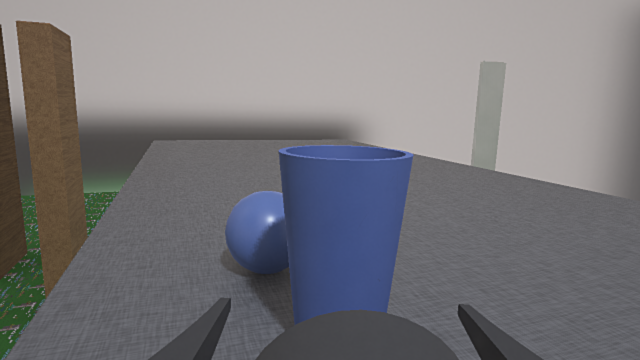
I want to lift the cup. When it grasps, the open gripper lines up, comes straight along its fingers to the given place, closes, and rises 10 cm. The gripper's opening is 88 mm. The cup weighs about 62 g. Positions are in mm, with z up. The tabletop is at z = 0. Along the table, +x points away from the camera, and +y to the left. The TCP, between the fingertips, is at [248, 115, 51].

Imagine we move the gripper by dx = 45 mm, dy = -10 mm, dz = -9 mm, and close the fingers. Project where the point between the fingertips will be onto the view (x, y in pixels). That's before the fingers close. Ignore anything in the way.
[358, 278]

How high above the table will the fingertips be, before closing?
42 mm

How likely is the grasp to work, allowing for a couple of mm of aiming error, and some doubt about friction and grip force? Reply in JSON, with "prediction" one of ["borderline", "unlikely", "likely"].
{"prediction": "unlikely"}
